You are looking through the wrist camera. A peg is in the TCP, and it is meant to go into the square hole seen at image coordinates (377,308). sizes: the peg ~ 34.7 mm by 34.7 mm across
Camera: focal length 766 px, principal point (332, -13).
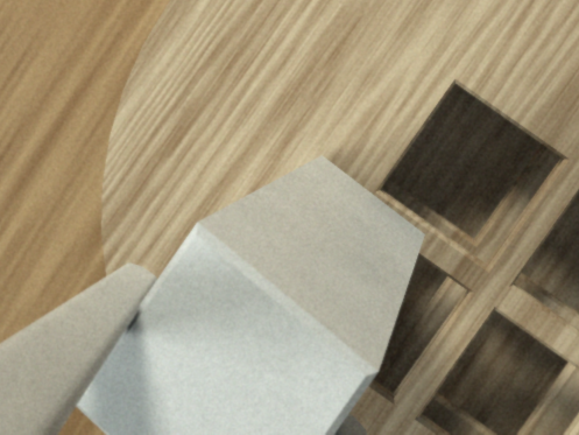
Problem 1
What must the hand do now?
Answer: Tilt the peg's tail end 9.4 degrees right and 6.7 degrees away from the camera, pivoting on its leading end. Shift the peg 10.9 mm right and 19.1 mm away from the camera. Then guide it straight in.
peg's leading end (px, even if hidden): (336, 244)
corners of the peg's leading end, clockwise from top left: (323, 160), (419, 234), (350, 331), (257, 255)
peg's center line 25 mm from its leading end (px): (318, 267)
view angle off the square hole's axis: 23.1 degrees
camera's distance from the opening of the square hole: 23.2 cm
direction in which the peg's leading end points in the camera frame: [0.19, 0.11, 0.98]
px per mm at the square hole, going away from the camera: 3.6
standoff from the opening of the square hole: 3.4 mm
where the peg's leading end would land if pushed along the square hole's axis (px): (337, 240)
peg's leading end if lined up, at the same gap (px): (378, 313)
